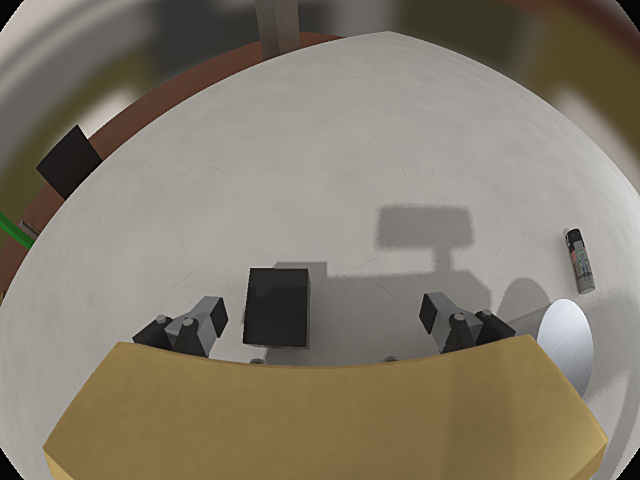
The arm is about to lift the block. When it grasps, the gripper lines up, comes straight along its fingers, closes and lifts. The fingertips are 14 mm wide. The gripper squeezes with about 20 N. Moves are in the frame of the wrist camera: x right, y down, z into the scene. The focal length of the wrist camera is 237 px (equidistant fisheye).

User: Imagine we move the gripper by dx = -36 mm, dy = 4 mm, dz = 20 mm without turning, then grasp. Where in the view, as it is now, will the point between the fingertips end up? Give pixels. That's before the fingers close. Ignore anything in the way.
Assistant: (258, 305)

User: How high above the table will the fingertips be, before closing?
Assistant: 21 mm

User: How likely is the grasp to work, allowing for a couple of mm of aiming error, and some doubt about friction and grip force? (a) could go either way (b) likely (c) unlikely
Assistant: b
